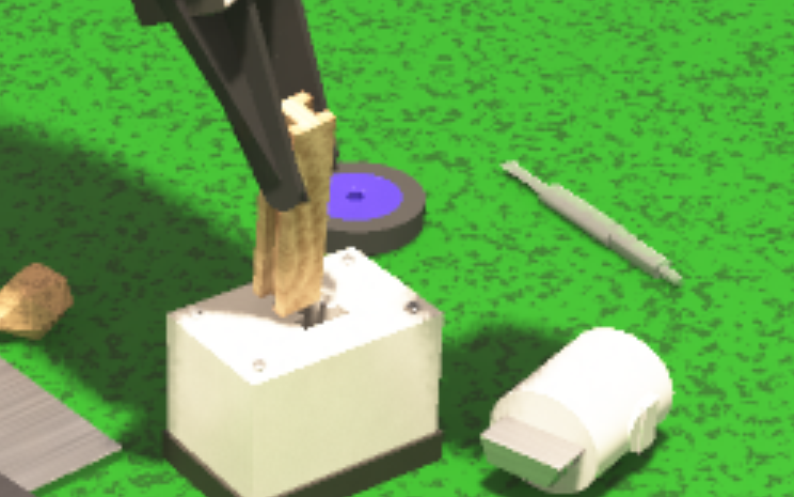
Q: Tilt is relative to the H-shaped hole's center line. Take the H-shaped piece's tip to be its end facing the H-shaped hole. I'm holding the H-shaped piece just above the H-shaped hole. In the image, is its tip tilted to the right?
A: No
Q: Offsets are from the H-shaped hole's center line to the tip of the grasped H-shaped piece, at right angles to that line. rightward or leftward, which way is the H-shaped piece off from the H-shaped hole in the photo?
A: leftward
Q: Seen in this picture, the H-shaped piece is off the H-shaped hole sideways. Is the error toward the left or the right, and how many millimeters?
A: Toward the left, 6.6 mm
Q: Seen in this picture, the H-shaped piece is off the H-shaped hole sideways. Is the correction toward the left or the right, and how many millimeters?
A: Toward the right, 6.6 mm
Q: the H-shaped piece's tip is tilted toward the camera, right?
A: no
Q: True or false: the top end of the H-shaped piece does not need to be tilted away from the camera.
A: False
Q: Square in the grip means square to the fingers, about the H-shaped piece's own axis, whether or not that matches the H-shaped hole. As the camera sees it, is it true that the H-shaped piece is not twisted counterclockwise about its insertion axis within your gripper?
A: Yes
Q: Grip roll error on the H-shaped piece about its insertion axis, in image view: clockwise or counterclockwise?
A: clockwise
